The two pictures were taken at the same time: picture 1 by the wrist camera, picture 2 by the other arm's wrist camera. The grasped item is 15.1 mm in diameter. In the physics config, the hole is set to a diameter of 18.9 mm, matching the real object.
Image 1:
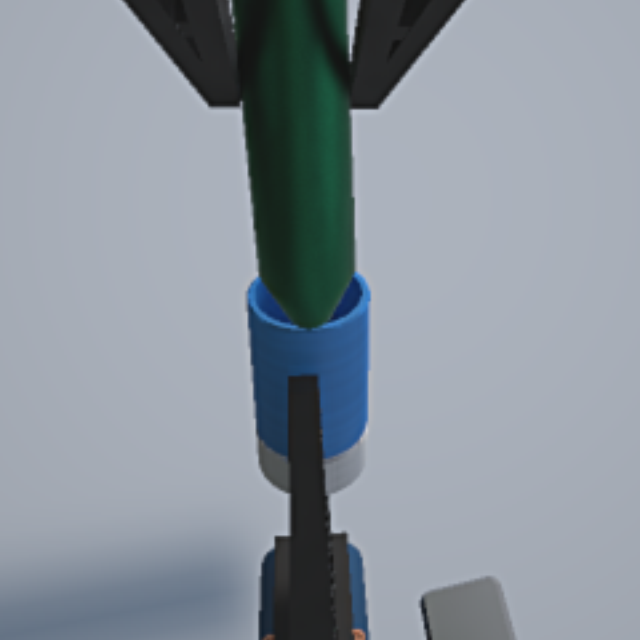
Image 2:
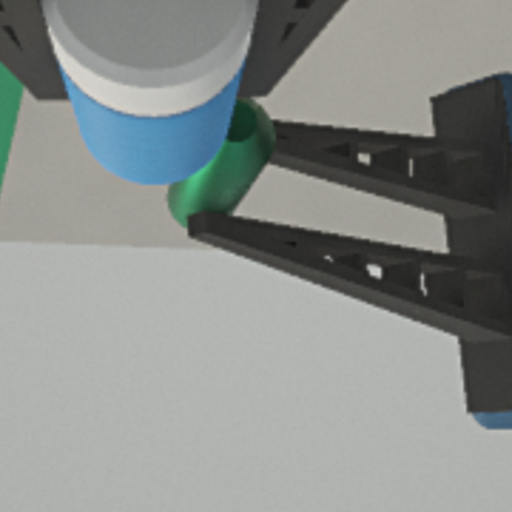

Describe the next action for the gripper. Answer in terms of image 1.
Tilt the grasped item's back end 2° towards the camera, pivoting on its tip. Shift the grasped item 12.0 mm away from the camera. Then slide it straight in.
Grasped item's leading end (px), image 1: (310, 316)
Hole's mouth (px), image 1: (308, 291)
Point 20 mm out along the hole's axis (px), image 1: (305, 192)
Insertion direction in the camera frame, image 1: [-0.01, 0.87, 0.50]
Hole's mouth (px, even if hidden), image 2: (154, 112)
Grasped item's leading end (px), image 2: (235, 121)
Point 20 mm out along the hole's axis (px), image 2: (155, 151)
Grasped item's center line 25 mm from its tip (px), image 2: (218, 160)
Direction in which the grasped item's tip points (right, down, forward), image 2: [0.14, -0.21, -0.97]
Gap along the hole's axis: 4.0 mm
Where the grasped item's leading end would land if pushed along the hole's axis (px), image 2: (237, 112)
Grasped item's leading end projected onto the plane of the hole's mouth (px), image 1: (310, 336)

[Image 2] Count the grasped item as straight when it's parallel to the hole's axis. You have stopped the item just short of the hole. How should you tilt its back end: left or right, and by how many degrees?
Right, 2°
